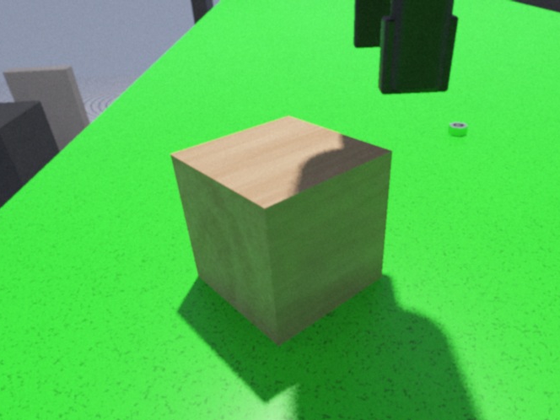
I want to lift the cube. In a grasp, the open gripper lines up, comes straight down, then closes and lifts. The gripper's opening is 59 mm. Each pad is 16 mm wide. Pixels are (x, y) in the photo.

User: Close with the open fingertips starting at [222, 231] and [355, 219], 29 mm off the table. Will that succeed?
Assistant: No
